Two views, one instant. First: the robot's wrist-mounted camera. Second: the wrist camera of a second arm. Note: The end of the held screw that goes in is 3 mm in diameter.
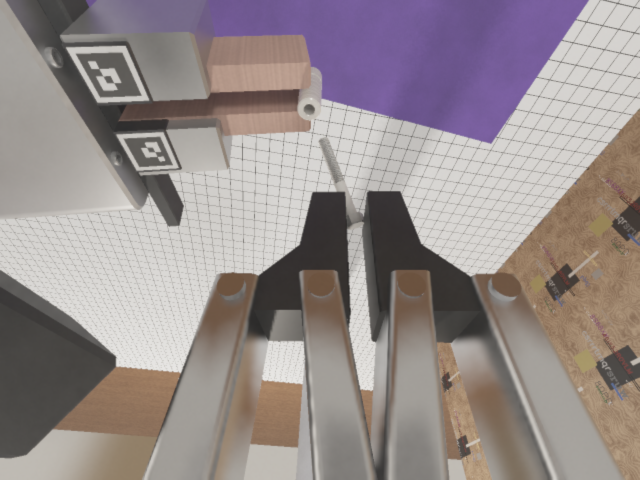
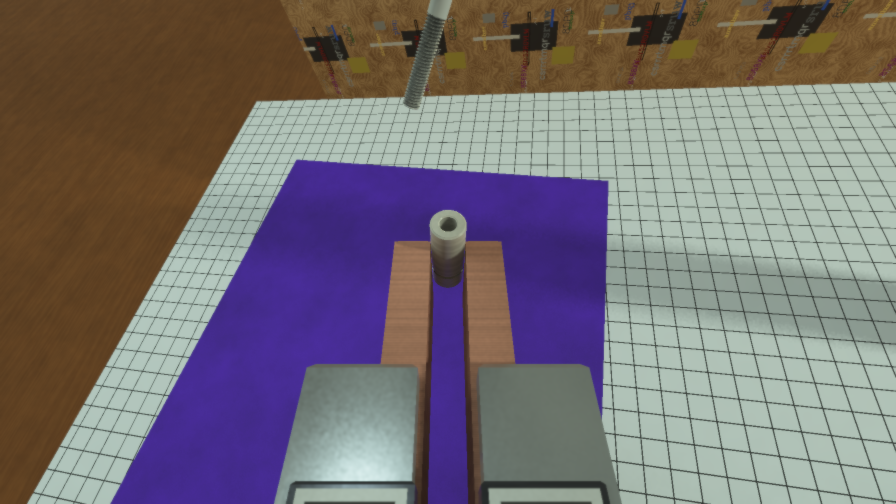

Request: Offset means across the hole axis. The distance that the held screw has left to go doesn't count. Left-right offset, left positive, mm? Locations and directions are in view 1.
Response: -5 mm
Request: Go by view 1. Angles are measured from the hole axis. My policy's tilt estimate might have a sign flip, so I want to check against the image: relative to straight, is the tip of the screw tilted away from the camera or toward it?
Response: The tip is tilted toward the camera.
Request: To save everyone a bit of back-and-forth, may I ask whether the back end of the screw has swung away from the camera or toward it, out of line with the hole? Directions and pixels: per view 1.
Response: Away
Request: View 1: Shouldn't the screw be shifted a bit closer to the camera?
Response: No
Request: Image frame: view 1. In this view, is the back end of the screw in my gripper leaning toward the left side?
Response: No
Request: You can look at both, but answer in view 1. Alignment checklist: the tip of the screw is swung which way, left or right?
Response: left
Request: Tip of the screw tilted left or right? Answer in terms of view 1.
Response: Left
